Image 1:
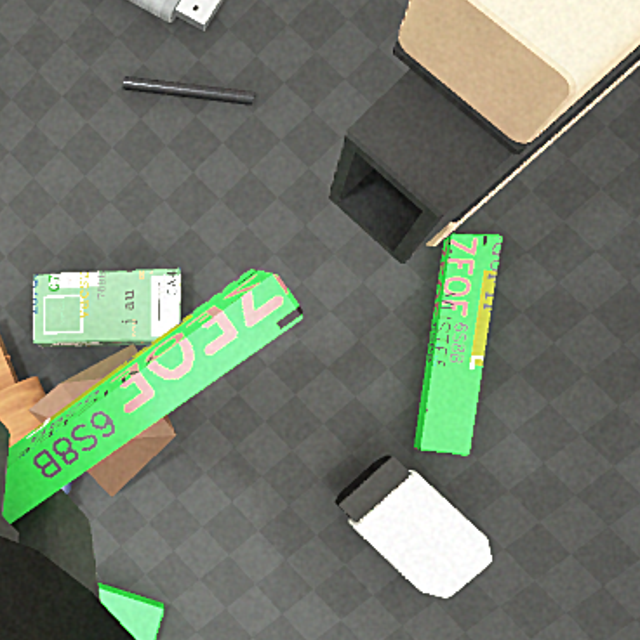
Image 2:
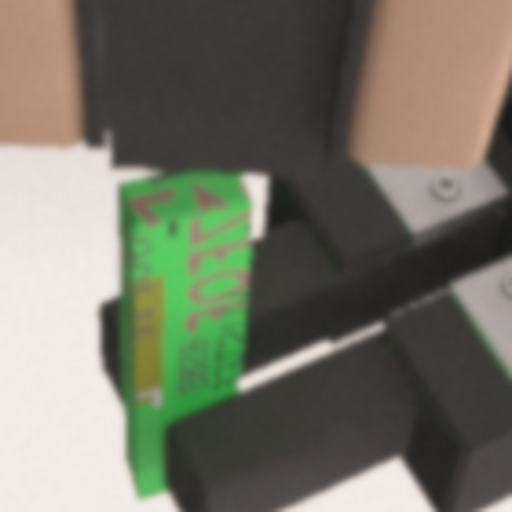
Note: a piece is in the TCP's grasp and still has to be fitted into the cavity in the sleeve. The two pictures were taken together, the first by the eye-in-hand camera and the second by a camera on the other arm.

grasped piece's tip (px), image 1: (278, 289)
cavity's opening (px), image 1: (375, 206)
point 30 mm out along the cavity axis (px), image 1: (202, 367)
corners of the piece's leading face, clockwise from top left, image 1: (257, 270), (278, 274), (303, 311), (279, 302)
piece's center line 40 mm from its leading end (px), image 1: (54, 451)
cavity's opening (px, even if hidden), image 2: (217, 116)
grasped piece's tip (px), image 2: (184, 189)
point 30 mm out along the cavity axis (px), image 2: (211, 238)
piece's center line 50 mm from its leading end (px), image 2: (180, 398)
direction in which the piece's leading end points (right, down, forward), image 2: [0.02, -0.62, -0.78]
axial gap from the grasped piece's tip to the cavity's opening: 15.1 mm
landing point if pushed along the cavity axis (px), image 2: (186, 123)
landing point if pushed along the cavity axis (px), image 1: (365, 208)
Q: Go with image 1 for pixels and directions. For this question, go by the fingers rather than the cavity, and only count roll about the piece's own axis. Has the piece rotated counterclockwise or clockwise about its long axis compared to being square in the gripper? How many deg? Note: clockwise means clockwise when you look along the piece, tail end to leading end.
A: counterclockwise, 9 degrees
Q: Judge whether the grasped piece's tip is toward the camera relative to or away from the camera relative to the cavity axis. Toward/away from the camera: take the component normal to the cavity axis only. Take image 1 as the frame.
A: away
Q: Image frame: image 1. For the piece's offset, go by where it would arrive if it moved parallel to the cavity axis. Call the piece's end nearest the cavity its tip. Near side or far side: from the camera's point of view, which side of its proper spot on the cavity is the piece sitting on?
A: Far side
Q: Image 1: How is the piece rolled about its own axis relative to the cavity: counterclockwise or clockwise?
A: clockwise
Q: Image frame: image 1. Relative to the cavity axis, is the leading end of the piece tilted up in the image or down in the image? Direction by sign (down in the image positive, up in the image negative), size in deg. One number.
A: 8
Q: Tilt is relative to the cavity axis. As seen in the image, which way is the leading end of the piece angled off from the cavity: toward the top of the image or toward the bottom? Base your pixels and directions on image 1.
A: bottom
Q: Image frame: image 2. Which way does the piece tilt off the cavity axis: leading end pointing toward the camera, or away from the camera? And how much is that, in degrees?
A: away, 8 degrees
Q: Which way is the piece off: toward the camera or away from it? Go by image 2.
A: Toward the camera, 1.1 mm.
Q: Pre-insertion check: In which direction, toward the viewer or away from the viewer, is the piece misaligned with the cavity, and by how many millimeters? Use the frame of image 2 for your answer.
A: Toward the viewer, 1.1 mm
